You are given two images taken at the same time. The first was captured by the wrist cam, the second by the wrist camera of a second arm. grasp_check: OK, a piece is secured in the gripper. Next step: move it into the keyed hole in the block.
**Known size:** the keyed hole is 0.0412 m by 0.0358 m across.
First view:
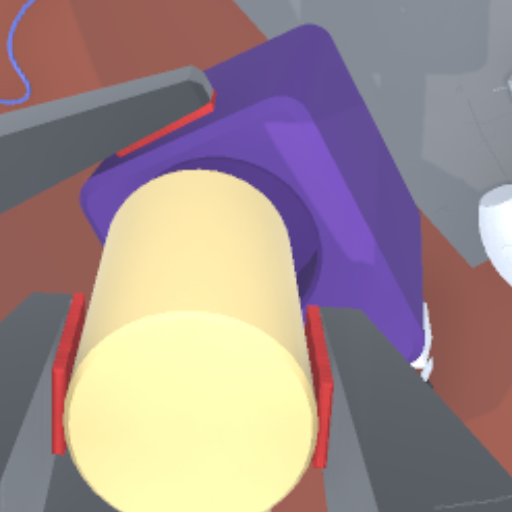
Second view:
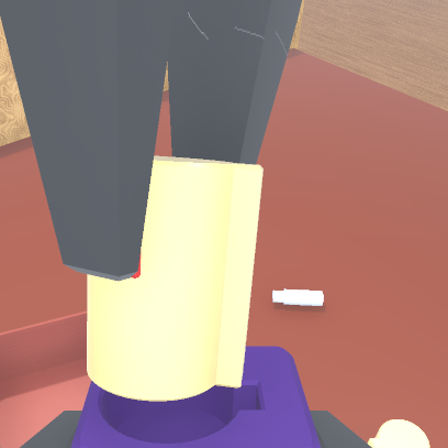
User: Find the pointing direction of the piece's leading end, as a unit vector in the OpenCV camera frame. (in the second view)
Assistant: [-0.07, 0.95, 0.30]

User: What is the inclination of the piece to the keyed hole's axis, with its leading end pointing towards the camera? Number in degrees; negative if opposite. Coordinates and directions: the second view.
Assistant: 9.3

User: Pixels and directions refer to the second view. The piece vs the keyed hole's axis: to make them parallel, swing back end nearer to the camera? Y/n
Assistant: Yes

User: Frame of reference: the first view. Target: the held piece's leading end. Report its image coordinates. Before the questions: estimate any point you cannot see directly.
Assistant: (197, 254)

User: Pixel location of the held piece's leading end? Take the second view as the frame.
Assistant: (154, 371)

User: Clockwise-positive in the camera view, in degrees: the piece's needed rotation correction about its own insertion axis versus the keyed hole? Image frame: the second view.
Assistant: -9.0°

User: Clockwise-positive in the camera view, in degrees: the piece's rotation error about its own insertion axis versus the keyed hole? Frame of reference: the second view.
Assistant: 9.0°

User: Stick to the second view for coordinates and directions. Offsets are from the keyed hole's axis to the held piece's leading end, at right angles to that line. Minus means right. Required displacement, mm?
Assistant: -3.9 mm

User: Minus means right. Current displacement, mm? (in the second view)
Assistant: 3.9 mm

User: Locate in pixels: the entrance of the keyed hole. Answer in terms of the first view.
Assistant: (221, 250)

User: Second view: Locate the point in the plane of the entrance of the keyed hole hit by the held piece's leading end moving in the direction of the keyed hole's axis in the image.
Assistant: (155, 397)

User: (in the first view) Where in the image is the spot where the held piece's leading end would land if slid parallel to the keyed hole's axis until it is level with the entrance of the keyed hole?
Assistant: (206, 235)

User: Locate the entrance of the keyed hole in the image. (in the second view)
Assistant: (170, 394)

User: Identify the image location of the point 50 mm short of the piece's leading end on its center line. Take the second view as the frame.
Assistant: (163, 167)

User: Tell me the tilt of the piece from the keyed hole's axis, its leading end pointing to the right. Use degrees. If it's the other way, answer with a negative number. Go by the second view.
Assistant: -4.5

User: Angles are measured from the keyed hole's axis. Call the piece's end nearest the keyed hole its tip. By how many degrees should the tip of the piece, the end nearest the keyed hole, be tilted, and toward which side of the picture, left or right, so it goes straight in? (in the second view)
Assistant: 4.5° to the right

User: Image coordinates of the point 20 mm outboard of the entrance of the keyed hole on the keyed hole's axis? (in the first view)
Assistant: (201, 302)

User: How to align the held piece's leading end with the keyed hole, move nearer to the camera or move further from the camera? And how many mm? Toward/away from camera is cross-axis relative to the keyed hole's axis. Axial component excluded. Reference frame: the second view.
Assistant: Further, 1.0 mm
